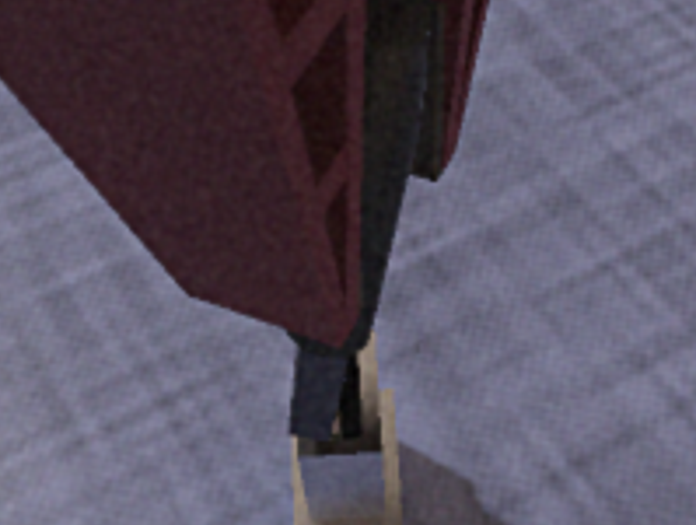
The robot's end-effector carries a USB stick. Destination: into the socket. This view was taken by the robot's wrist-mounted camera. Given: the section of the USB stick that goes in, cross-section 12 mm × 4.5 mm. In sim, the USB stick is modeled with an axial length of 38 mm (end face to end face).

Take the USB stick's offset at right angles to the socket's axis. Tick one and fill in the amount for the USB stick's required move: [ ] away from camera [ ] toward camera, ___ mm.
Away from camera, 1.3 mm

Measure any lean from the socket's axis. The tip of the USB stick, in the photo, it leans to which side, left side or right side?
left

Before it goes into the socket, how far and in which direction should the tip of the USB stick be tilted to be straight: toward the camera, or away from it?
4° away from the camera

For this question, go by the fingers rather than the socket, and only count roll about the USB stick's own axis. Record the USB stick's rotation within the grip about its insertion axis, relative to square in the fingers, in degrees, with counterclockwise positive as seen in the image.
+22°

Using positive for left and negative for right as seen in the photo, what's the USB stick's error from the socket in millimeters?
+2.7 mm

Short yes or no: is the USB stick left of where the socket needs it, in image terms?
Yes

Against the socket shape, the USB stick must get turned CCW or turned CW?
CCW

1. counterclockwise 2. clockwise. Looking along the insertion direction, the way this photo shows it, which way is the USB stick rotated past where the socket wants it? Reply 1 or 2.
2
